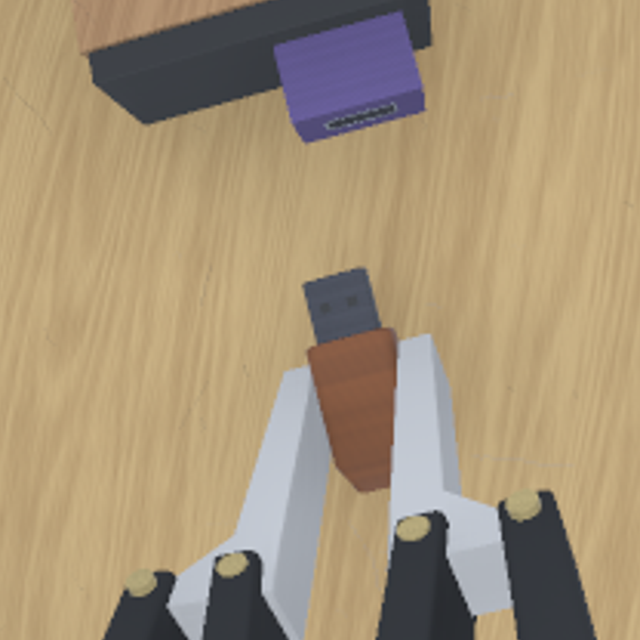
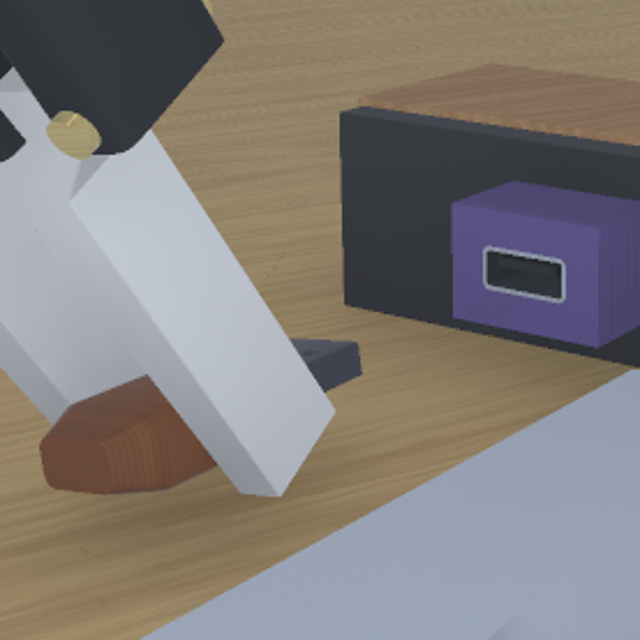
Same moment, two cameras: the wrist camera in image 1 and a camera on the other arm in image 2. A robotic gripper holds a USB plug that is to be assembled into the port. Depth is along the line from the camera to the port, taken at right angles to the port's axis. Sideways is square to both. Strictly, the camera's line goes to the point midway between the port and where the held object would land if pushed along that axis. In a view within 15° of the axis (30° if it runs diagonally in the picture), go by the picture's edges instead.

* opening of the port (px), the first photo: (361, 117)
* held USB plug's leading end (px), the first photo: (334, 275)
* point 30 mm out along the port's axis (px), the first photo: (402, 273)
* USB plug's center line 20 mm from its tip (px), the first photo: (360, 379)
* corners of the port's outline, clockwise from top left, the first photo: (327, 122), (393, 104), (394, 111), (330, 129)
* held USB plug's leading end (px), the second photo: (325, 355)
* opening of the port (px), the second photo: (523, 274)
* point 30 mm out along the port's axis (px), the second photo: (385, 336)
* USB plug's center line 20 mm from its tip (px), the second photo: (213, 405)
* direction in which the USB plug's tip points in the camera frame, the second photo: [0.46, -0.18, 0.87]
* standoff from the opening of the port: 2.65 cm
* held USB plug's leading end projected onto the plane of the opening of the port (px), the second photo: (450, 301)
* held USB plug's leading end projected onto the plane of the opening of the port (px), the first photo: (300, 142)
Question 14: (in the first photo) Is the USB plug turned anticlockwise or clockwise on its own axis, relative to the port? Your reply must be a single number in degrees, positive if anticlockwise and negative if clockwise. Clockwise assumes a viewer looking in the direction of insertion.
8
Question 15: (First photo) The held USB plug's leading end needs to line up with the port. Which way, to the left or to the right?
right
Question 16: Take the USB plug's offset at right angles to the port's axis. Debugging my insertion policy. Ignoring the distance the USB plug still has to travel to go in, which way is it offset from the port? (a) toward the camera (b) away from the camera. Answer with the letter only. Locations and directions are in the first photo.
b
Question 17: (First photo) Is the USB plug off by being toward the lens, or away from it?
Away from the lens, 6.8 mm.
